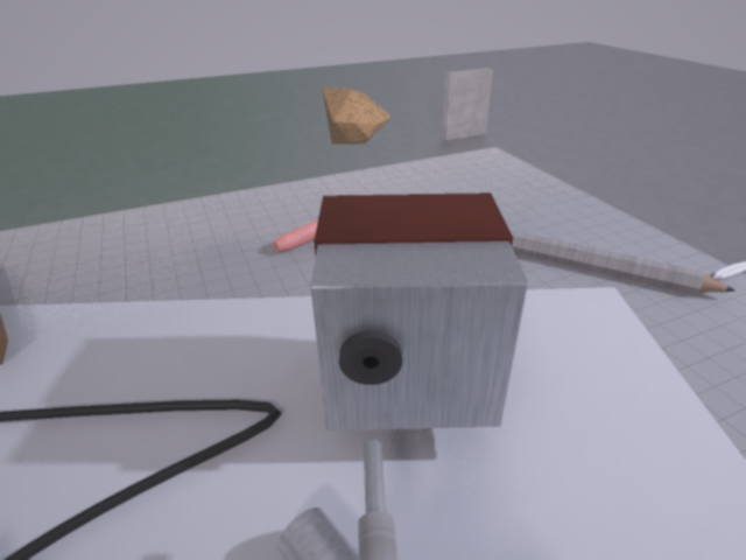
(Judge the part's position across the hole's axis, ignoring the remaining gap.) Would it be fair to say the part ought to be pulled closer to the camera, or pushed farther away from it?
pulled
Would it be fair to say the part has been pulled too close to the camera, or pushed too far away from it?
pushed
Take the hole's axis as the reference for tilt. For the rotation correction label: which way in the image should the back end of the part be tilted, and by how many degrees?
Left, 2.5°
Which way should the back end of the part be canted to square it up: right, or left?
It should be canted left.
